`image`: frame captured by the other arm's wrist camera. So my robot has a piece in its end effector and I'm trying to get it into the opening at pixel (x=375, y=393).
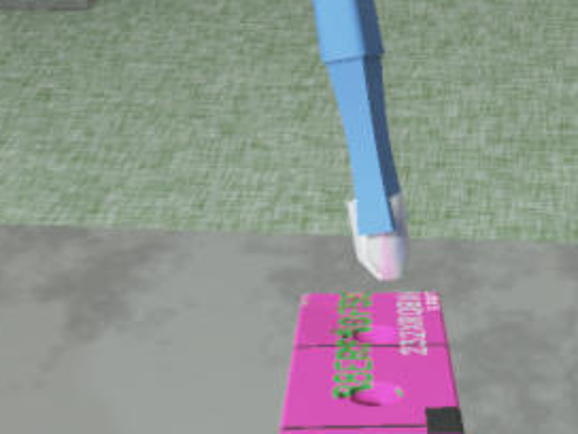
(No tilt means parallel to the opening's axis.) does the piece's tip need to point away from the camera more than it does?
yes

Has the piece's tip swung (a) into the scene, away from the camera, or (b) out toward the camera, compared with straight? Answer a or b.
b

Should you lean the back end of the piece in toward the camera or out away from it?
toward

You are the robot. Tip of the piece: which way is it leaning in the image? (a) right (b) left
a

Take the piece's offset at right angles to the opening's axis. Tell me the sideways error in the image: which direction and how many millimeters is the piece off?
Right, 2.0 mm

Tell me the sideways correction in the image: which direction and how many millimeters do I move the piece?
Left, 2.0 mm

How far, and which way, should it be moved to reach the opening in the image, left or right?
2.0 mm left

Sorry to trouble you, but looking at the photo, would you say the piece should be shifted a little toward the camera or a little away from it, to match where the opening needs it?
toward
